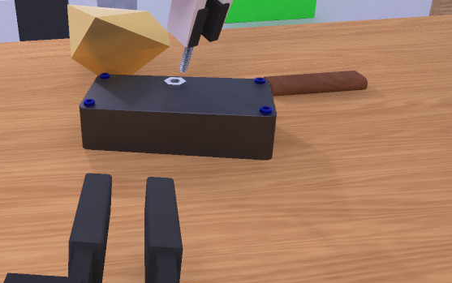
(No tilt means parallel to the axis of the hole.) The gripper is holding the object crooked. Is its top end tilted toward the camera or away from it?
toward

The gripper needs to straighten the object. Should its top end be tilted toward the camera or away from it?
away

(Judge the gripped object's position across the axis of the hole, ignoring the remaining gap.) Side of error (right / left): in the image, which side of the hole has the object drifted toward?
Right

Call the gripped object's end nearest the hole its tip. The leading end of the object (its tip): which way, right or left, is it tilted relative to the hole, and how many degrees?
Left, 12°

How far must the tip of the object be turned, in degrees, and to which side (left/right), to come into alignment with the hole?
12 degrees, right
